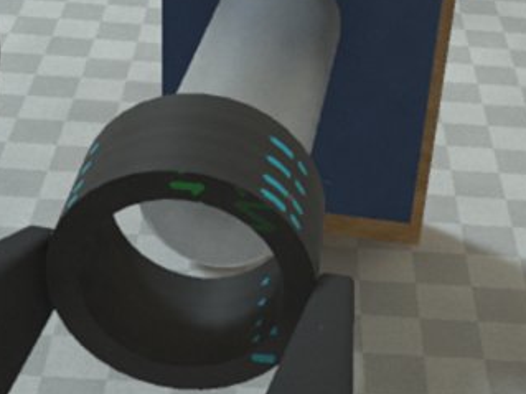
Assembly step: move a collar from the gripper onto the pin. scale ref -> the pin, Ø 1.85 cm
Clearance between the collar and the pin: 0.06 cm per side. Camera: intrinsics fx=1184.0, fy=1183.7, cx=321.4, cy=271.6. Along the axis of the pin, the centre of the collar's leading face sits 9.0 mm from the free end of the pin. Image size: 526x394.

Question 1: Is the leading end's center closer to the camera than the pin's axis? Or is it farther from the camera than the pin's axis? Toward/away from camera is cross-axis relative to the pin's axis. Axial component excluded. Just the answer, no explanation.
closer
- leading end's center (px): (202, 202)
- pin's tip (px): (214, 206)
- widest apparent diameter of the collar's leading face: 246 px
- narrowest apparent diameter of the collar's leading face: 204 px
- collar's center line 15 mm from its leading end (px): (181, 286)
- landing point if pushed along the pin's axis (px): (218, 159)
